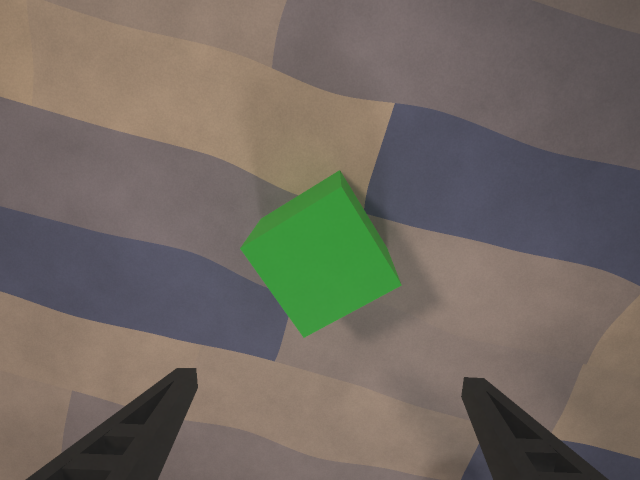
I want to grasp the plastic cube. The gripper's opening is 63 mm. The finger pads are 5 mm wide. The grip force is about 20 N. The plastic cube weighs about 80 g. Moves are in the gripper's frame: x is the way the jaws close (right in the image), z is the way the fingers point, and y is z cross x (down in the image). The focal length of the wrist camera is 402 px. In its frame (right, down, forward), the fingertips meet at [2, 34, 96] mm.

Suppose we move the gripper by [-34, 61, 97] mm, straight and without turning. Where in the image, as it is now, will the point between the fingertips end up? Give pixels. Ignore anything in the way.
[262, 360]

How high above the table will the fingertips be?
9 mm

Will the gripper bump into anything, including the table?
No

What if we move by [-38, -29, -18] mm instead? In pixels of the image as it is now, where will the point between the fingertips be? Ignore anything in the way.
[111, 303]

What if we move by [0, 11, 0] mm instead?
[328, 421]

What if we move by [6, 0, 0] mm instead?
[351, 383]

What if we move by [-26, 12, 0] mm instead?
[221, 419]

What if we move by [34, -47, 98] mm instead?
[412, 147]

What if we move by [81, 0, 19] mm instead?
[622, 349]

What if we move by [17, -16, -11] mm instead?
[412, 353]
